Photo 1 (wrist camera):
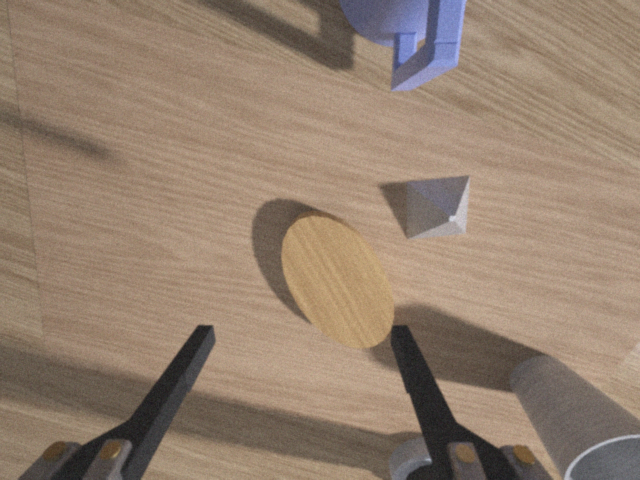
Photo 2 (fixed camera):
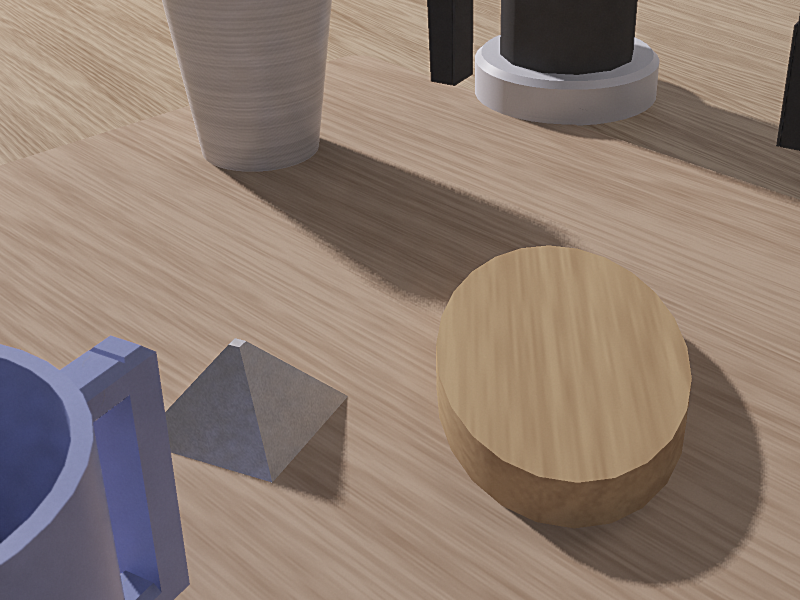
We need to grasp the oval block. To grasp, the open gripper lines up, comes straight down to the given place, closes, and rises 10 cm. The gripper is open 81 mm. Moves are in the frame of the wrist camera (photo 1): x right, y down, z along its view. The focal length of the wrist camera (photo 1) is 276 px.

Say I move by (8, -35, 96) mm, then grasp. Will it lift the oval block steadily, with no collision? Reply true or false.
false

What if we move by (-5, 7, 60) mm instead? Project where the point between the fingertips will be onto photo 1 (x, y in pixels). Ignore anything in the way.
(299, 314)

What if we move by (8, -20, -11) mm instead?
(320, 296)

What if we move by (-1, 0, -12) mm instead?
(298, 343)

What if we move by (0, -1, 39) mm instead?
(306, 309)

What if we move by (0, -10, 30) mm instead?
(305, 298)

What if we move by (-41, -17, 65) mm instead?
(248, 277)

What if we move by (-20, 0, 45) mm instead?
(274, 309)

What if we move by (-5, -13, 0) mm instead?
(291, 304)
